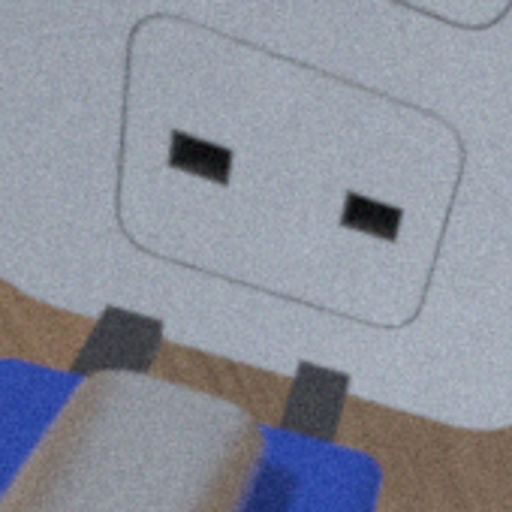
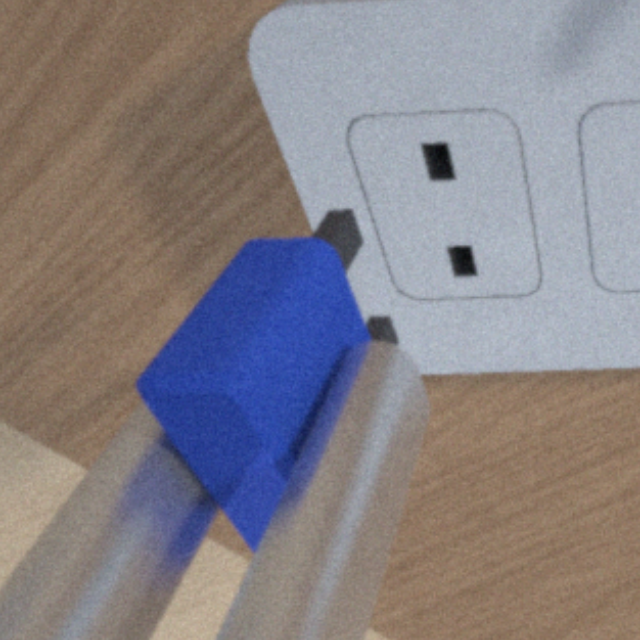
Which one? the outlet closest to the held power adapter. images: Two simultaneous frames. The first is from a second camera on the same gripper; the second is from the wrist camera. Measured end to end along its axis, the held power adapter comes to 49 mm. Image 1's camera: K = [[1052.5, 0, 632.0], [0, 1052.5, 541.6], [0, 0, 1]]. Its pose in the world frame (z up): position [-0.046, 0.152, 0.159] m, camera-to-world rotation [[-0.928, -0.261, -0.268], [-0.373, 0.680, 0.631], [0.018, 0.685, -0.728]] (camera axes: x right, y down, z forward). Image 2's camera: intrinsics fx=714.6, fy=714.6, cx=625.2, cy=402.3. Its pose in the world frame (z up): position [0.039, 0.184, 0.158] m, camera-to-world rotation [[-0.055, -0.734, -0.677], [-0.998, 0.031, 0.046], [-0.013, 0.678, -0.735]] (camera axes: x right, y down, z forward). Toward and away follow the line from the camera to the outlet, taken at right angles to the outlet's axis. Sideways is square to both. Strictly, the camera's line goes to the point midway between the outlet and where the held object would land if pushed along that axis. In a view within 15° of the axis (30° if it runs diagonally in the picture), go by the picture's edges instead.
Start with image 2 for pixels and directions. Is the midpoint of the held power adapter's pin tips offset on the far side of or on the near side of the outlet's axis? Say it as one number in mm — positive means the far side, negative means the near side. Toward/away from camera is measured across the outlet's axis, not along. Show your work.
Image 2: tip at [367, 279], outlet at [451, 214]
Image 1: tip at [232, 351], outlet at [287, 188]
Let g be the gap along the axis, d the offset away from image 2's camera, and s the offset to the right in image 2
s ≈ -8.9 mm
In image 2 it looks 16.6 mm out along the axis: 0.52 g + 0.86 d + 0.05 s = 16.6
In image 1 it looks 2.6 mm across the axis (right is positive): 0.93 d + 0.36 s = 2.6
Solving: g = 22.5 mm, d = 6.2 mm
So: 6.2

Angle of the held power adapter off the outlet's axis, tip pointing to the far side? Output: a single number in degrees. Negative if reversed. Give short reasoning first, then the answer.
Tip at [367, 279]
30 mm back along its center line: [307, 393]
If it were straight, that would be at [311, 389]
The difference has a component of 5.2 px to the far side
At about 4.58 px/mm, that's 5.2 / 4.58 = 1.1 mm
Its back end leans asin(1.1 / 30) = 2° that way, so its tip points to the near side
So: -2

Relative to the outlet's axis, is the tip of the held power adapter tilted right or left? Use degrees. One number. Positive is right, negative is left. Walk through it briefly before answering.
Tip at [367, 279]
30 mm back along its center line: [307, 393]
If it were straight, that would be at [311, 389]
The difference has a component of 2.8 px left
At about 7.24 px/mm, that's 2.8 / 7.24 = 0.4 mm
Its back end leans asin(0.4 / 30) = 1° that way, so its tip points right
So: 1

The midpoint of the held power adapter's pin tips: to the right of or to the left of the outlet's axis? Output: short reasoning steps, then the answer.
Tip at [367, 279], outlet at [451, 214]
Gap along the axis ≈ 22.9 mm
Pushed straight in, it lands at [399, 217]
Its miss has a component of 46.6 px left
Scale that way ≈ 5.25 px/mm
Offset = 46.6 / 5.25 = 8.9 mm
So: Left

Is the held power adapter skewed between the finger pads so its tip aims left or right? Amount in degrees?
3° right

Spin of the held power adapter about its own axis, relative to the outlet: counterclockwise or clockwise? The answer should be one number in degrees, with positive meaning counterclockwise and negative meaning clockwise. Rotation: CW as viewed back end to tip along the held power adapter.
0
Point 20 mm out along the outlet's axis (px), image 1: [249, 263]
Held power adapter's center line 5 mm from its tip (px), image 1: [222, 375]
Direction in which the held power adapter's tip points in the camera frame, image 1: [-0.03, -0.71, 0.70]
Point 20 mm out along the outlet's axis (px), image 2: [430, 267]
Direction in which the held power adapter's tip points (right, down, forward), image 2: [0.04, -0.70, 0.72]
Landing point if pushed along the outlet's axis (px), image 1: [275, 258]
